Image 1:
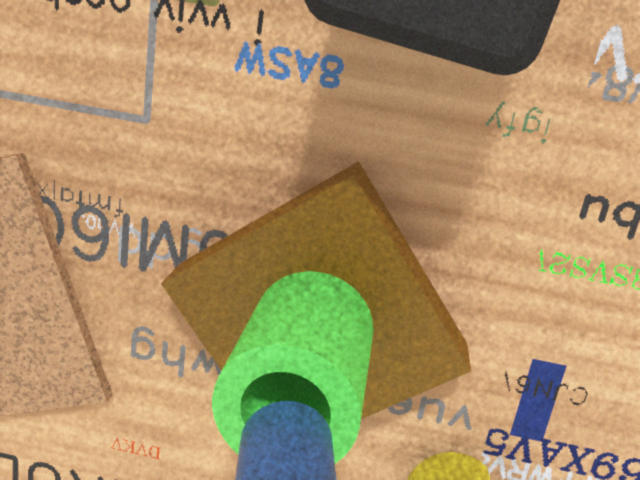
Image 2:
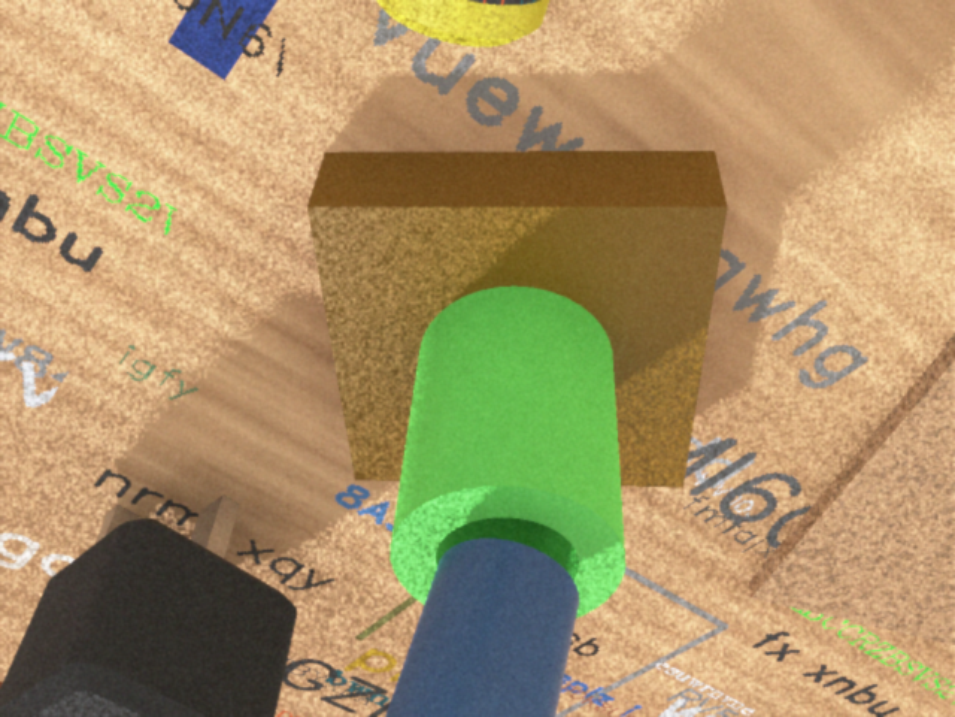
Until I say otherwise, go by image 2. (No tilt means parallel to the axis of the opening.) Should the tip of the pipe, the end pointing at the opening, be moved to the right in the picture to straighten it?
No
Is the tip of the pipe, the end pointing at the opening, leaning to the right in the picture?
Yes
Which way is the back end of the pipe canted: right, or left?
It's canted left.
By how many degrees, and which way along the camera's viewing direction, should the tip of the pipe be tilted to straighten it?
2° toward the camera
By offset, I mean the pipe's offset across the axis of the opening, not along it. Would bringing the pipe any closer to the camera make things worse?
Yes
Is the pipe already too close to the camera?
Yes
